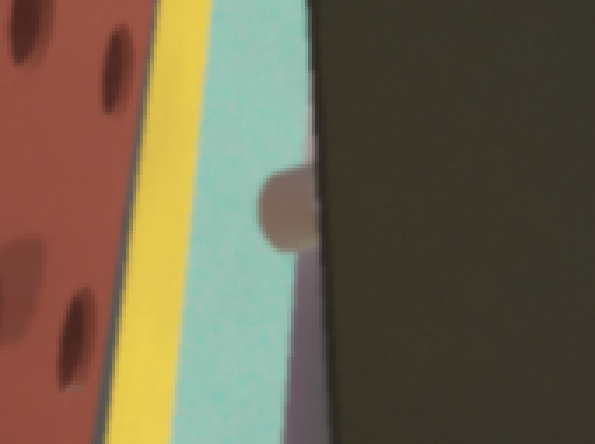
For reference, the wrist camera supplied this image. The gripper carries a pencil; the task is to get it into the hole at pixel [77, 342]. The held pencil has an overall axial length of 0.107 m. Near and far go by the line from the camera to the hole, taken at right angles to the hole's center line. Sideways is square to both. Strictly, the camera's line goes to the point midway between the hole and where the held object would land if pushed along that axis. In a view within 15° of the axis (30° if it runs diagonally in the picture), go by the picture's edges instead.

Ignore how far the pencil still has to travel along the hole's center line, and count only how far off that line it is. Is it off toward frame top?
Yes
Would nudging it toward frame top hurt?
Yes
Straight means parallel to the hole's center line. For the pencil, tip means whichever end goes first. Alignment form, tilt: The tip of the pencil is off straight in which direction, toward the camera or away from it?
The tip is off straight by 32° away from the camera.
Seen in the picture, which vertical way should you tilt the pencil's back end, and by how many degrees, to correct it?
Down, 10°
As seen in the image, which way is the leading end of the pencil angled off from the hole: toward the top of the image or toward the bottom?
bottom
